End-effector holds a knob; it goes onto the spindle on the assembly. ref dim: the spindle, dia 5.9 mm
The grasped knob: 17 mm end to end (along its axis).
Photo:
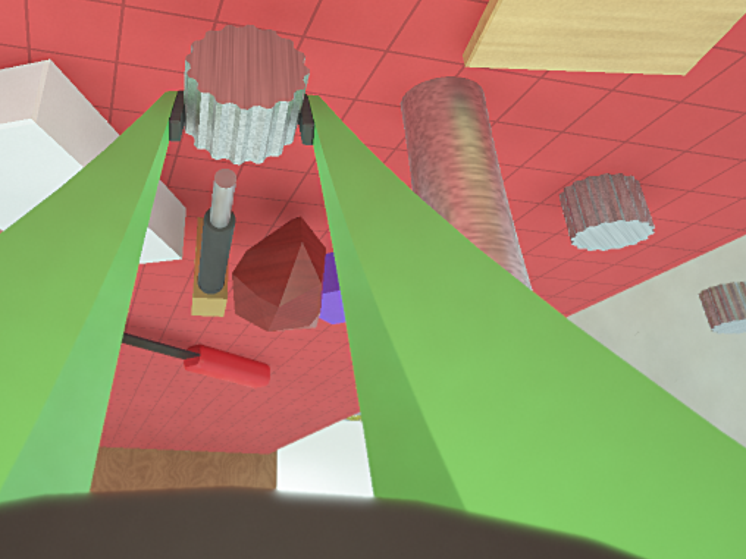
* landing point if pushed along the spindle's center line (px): (230, 180)
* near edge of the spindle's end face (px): (224, 188)
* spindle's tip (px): (225, 178)
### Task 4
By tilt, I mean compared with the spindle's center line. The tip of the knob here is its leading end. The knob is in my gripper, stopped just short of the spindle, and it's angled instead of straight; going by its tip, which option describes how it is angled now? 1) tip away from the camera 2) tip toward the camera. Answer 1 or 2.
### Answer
2
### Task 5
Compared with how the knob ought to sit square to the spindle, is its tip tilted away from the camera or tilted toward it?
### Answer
Toward it
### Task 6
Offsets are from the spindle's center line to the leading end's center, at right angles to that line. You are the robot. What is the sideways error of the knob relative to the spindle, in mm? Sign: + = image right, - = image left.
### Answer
+1.5 mm
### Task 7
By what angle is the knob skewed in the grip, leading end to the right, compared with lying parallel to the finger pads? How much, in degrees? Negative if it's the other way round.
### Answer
-4
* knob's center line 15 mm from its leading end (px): (246, 71)
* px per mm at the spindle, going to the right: 3.8
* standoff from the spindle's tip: 29.0 mm
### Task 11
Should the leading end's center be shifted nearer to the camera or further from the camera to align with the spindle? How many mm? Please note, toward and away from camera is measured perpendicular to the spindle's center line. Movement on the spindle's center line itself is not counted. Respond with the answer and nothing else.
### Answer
further, 0.5 mm
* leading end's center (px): (240, 120)
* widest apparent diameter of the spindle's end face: 22 px
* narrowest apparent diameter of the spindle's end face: 20 px
